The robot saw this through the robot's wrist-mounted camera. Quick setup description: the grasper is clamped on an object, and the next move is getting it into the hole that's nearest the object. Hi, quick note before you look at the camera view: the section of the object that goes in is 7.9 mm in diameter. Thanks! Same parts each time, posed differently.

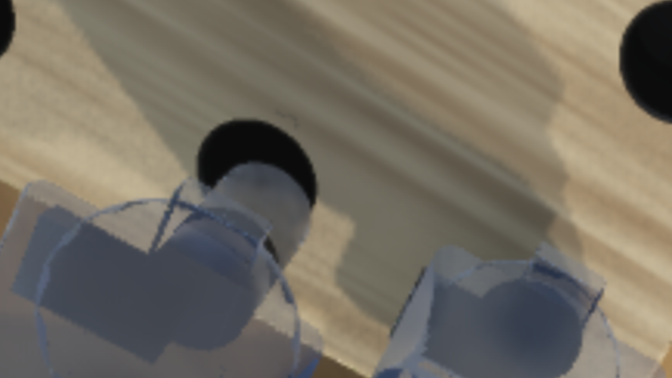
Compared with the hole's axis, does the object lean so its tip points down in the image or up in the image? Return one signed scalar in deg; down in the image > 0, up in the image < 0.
-2

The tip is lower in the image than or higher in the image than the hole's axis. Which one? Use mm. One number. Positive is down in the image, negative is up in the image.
2.4

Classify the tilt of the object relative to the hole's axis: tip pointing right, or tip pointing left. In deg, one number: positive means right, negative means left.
2

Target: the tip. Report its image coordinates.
(265, 208)

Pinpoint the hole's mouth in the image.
(257, 179)

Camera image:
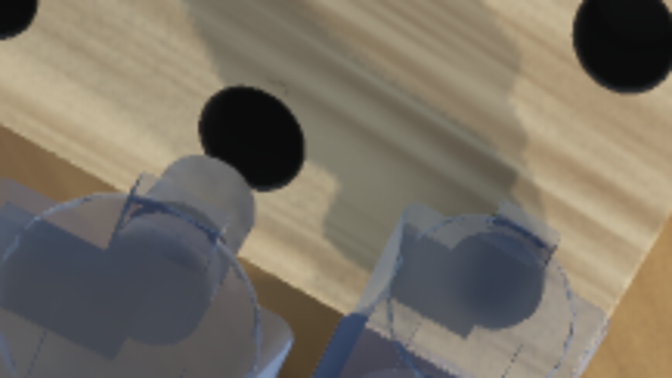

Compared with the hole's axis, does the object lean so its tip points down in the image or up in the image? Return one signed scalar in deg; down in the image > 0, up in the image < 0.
-1

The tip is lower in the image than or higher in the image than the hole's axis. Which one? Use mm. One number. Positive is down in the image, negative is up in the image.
-0.9

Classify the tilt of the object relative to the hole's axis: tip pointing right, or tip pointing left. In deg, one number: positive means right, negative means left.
-4

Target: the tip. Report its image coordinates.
(208, 200)

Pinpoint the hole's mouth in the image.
(252, 139)

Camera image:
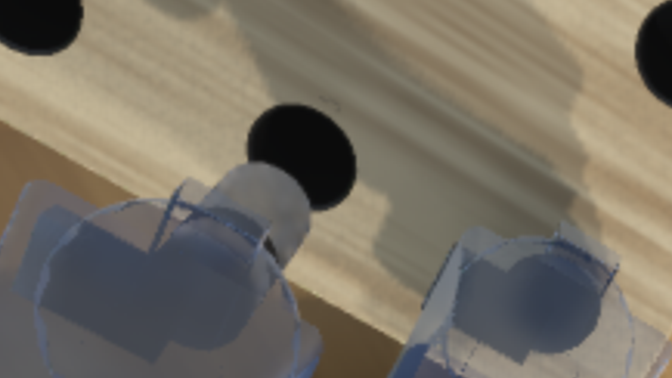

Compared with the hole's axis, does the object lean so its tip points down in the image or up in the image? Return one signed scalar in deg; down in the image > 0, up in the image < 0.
0

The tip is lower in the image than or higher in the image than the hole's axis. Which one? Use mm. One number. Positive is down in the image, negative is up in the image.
0.1

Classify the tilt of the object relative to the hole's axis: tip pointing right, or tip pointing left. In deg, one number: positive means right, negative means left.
0

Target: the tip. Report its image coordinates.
(265, 207)

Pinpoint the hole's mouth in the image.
(301, 159)

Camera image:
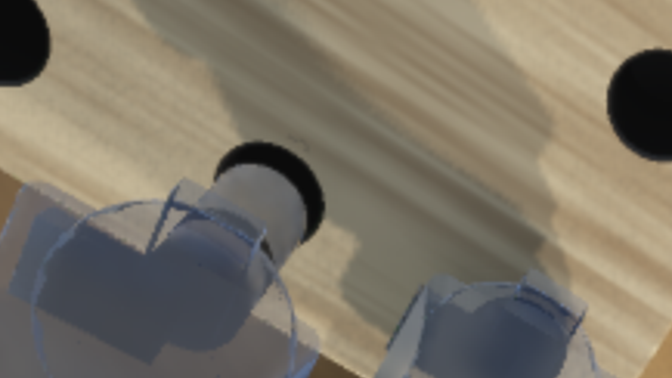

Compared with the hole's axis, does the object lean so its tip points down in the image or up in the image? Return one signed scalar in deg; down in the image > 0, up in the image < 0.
0

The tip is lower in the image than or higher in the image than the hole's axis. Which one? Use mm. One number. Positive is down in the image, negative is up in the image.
-2.4

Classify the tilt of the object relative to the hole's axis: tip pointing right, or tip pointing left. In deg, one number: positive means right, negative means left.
0

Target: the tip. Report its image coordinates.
(260, 209)

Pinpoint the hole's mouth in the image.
(269, 196)

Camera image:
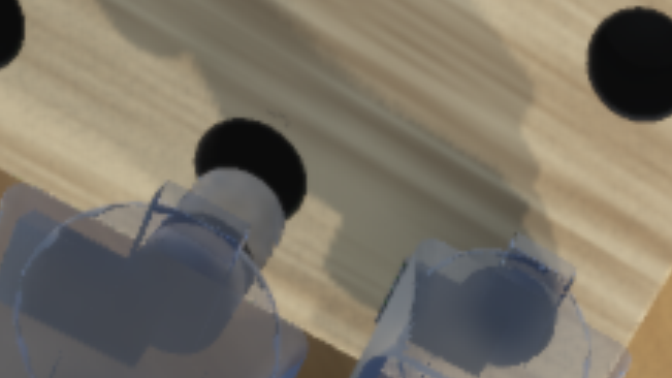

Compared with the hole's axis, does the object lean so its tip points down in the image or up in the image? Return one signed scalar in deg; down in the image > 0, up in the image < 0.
0

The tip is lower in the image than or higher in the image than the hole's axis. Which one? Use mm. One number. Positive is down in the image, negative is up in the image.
-0.1

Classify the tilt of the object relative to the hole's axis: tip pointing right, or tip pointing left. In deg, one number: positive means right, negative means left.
0

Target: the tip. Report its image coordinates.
(237, 213)

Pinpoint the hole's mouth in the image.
(250, 173)

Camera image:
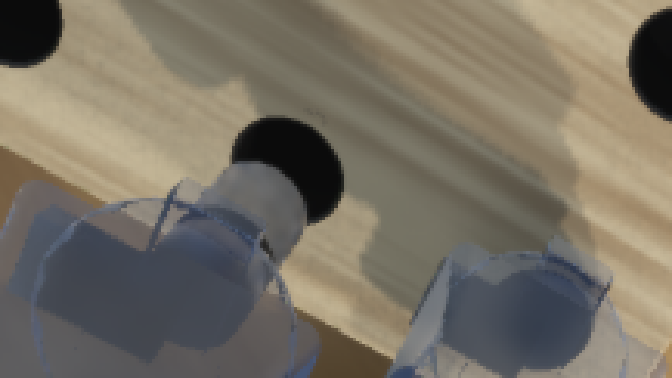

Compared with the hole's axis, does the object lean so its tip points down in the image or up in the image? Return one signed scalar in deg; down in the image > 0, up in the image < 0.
0

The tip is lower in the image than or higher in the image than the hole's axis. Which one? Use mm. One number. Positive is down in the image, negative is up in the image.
0.0

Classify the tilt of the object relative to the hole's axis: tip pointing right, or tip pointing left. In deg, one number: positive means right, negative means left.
0

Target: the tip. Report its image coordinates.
(260, 207)

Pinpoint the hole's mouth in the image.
(287, 172)

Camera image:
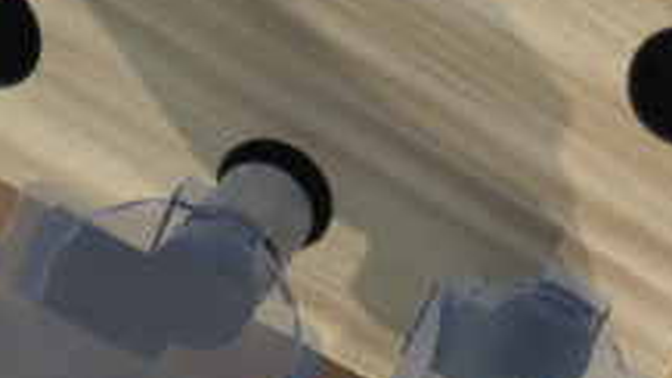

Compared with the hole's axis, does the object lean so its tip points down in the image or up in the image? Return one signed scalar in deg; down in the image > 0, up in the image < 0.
0

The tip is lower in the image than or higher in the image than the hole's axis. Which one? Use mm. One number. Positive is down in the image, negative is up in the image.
0.0

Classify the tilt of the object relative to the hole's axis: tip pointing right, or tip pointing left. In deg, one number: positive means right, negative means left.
0

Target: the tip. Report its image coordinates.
(265, 208)

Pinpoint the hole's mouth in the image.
(275, 196)

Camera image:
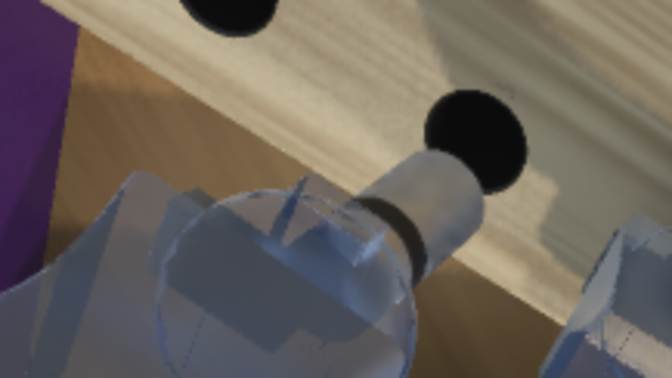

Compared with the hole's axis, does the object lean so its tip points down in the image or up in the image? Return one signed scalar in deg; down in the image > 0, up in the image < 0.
-1

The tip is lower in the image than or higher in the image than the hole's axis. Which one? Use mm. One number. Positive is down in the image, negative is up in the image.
-1.9

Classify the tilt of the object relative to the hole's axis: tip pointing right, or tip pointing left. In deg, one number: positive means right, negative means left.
9

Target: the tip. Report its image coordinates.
(442, 195)

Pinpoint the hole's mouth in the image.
(475, 143)
